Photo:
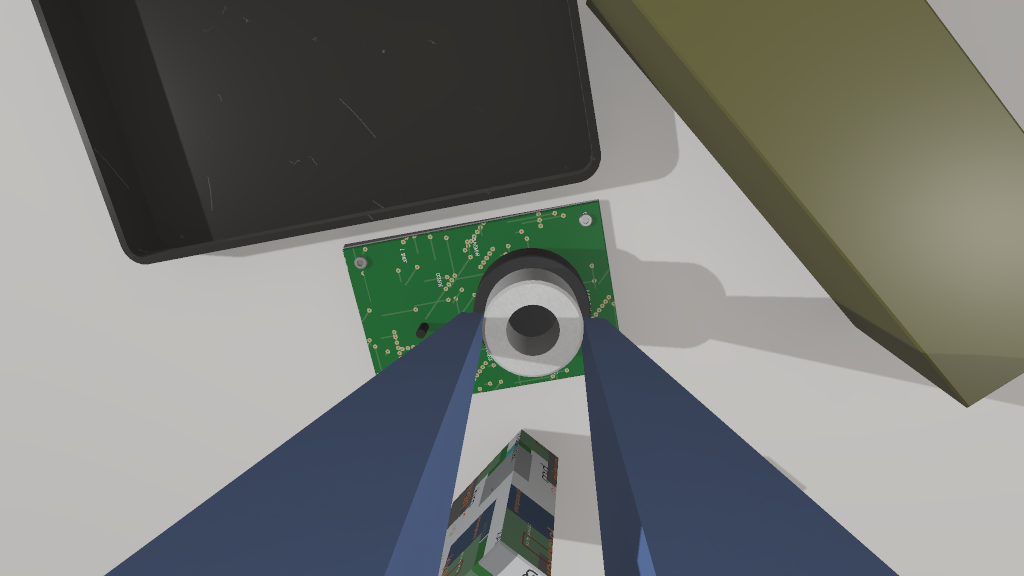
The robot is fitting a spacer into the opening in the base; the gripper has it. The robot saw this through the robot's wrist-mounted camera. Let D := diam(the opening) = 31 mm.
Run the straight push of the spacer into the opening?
Yes. It's lined up and straight, so guide it straight in.
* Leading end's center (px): (531, 313)
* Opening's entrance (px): (531, 313)
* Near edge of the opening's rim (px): (529, 267)
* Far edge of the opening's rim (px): (534, 357)
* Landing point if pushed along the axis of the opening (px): (531, 313)
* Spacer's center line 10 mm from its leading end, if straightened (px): (532, 322)
